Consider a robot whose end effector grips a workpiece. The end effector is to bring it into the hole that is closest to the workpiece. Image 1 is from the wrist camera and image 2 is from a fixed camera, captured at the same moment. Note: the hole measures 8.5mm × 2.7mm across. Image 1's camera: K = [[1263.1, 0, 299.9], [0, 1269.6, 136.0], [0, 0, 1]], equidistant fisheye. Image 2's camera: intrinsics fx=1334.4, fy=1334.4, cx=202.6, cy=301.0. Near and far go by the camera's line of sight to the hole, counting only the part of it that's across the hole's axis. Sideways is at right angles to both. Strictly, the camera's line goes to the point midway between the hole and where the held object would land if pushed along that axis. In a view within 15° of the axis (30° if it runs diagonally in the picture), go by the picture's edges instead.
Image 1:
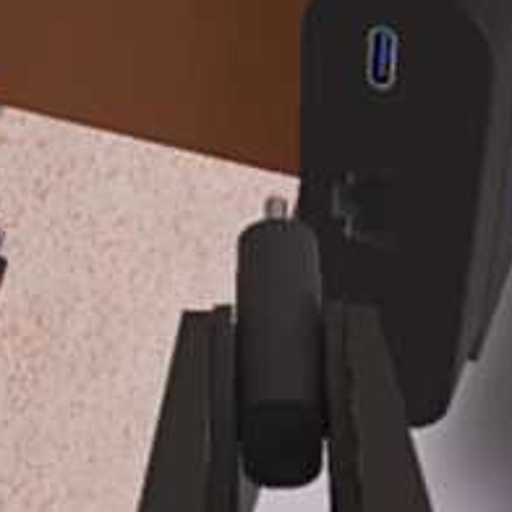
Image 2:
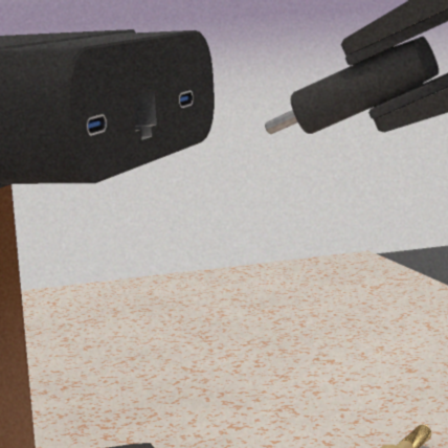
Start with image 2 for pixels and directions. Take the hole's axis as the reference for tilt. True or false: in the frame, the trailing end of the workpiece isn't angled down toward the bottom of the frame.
True

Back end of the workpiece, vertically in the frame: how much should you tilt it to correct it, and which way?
22°, down

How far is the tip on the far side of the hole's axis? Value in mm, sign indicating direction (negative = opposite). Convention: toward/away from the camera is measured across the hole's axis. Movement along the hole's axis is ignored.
-0.3

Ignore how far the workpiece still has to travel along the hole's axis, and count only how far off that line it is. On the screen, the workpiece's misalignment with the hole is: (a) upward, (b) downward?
(b) downward

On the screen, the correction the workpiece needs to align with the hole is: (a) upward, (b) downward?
(a) upward

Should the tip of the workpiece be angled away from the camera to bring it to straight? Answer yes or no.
no

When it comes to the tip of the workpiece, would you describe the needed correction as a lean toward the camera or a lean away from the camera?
Toward

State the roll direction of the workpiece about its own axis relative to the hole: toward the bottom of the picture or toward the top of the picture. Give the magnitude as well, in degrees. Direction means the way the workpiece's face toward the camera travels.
Down, 2 deg

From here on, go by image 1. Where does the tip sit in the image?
(276,224)

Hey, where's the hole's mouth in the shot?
(381,58)

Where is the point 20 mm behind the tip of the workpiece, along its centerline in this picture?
(279,356)

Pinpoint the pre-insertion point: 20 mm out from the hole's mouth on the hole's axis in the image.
(331,146)

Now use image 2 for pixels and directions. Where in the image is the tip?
(272,126)

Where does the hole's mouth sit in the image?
(96,124)

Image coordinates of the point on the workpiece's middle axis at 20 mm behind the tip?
(368,83)

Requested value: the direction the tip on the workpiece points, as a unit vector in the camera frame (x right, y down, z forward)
[-0.84, 0.33, 0.42]

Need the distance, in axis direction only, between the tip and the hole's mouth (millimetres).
35.7 mm

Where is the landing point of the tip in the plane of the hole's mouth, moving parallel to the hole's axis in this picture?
(96,130)

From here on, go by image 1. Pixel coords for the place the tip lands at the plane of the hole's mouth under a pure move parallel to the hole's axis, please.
(374,54)
